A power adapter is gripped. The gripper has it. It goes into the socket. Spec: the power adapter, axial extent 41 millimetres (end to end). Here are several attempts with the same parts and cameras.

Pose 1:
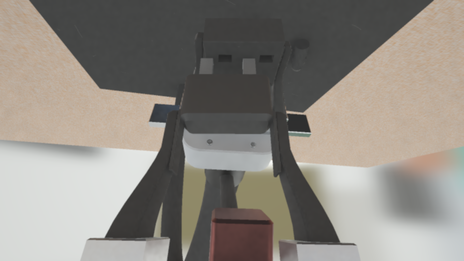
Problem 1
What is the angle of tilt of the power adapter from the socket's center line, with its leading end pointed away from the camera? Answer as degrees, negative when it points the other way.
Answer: 0

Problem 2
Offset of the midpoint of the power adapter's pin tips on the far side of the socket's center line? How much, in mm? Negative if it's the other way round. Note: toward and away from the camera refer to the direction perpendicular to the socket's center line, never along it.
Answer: 1
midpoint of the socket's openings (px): (245,58)
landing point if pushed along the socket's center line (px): (228,59)

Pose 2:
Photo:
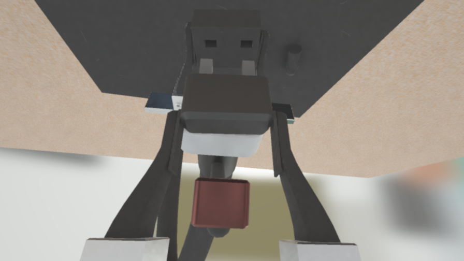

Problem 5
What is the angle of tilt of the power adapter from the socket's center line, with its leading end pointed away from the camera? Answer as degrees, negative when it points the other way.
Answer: -1

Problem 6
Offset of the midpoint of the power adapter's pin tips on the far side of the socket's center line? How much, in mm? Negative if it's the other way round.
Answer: -4
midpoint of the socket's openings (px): (228,43)
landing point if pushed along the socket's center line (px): (228,38)

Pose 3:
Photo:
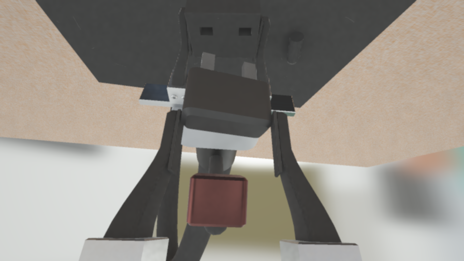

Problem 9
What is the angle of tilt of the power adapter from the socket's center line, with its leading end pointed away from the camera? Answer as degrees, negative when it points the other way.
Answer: 0

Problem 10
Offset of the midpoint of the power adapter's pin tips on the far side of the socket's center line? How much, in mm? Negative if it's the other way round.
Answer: 3
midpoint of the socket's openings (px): (225,31)
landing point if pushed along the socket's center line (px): (229,36)

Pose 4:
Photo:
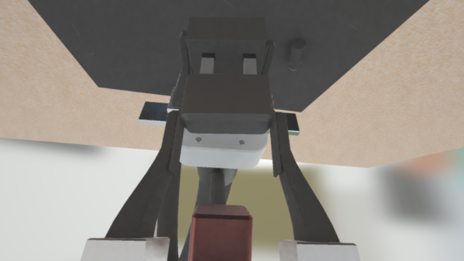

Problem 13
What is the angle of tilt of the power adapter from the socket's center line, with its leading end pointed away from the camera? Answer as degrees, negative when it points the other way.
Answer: 0

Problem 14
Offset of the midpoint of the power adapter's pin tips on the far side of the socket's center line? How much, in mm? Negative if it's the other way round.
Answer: 0
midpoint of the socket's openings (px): (229,57)
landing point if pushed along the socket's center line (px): (229,57)

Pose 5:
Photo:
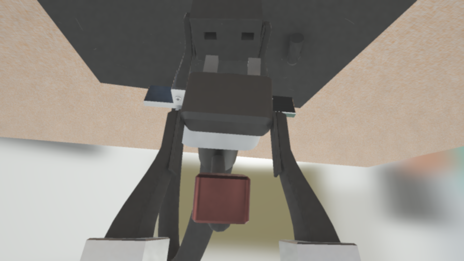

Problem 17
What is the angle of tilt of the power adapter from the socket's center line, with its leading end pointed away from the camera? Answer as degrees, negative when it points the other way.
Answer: -2

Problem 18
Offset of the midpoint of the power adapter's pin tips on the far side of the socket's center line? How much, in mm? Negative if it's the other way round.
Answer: -3
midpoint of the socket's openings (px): (228,36)
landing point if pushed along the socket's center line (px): (233,32)
